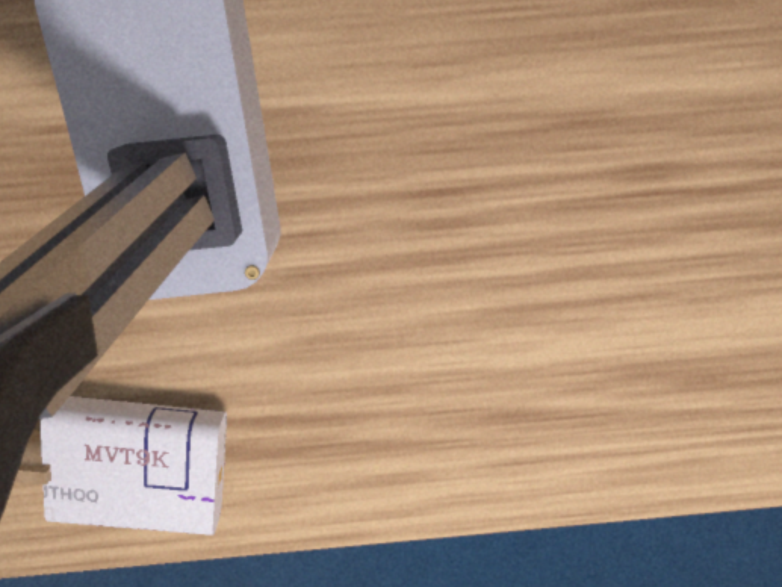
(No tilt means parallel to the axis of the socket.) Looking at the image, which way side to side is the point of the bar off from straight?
Right

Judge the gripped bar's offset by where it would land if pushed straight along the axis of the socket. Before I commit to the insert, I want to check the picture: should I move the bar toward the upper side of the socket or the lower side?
Move it toward the lower side in the picture.

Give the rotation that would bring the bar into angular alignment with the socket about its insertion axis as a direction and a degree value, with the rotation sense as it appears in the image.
clockwise 9 deg

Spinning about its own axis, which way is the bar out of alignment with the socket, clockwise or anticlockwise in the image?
It's out anticlockwise.

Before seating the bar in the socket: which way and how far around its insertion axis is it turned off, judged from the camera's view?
counterclockwise 9°

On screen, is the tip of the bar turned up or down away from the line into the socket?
up

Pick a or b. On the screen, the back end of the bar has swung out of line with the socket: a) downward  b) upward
a
